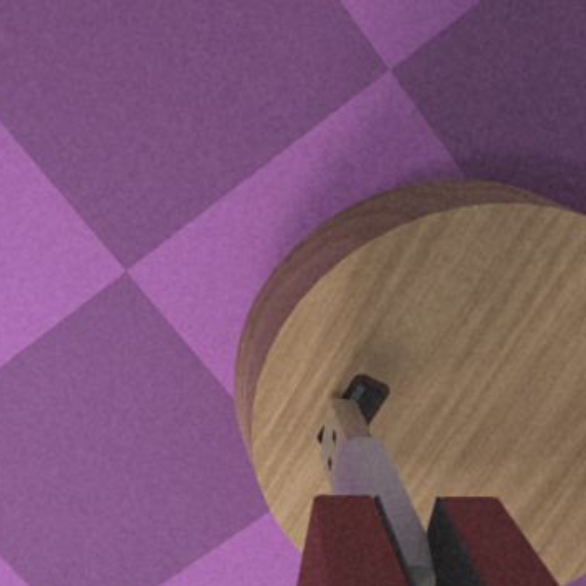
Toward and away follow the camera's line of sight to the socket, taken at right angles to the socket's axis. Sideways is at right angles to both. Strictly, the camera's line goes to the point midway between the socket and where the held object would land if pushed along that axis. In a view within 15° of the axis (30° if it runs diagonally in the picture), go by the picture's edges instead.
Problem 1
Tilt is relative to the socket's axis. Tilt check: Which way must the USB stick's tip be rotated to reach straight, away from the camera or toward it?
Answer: The tip must be rotated 6° away from the camera.
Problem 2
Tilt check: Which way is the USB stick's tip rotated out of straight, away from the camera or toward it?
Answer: The tip is rotated 6° toward the camera.
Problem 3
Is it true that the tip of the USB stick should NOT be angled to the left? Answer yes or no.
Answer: no
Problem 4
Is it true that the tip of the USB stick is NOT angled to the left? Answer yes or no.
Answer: yes
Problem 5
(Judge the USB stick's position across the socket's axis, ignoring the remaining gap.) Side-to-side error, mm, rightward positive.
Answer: -3.4 mm
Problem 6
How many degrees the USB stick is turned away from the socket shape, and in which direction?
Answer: 25° counterclockwise
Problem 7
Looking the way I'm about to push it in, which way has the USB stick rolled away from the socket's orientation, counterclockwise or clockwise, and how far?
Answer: Counterclockwise, 25°.
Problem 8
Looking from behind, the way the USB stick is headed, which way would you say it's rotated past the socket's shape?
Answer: Counterclockwise.
